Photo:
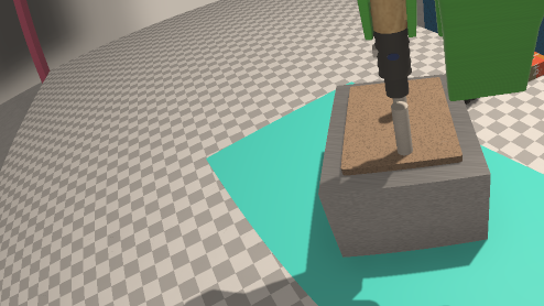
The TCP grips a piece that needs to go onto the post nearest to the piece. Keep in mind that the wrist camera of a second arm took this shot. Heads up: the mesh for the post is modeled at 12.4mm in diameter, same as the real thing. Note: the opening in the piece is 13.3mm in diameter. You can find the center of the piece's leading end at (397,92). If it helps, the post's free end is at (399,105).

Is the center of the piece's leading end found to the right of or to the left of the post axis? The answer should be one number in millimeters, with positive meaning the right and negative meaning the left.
-0.1

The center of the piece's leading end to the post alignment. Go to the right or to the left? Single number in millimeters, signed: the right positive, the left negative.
0.1

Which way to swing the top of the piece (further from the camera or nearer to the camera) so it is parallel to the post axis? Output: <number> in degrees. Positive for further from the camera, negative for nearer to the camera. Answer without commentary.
0

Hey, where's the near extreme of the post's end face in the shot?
(399,110)

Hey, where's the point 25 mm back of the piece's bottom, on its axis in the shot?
(394,61)

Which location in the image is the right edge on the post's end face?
(407,104)

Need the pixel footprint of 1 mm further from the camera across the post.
0.7

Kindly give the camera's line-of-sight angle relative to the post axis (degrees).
58 degrees

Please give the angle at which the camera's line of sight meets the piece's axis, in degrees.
60 degrees

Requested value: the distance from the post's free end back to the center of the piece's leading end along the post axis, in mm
11.1 mm

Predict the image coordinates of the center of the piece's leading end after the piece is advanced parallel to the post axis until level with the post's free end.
(399,105)

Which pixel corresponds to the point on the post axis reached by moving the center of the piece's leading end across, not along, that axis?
(397,92)

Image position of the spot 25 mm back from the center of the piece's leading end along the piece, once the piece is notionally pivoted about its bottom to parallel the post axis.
(394,61)
